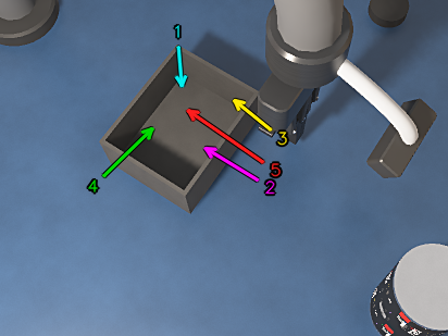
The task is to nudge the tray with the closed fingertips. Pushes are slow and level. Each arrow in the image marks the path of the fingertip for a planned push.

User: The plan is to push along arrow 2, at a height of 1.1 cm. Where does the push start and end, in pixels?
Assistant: From [257, 179] to [205, 148]

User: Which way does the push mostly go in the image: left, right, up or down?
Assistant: left

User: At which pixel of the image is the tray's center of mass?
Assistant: [184, 131]

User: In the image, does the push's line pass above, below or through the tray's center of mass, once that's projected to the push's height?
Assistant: Through it

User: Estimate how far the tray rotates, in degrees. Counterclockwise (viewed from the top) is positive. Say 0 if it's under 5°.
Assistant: 0
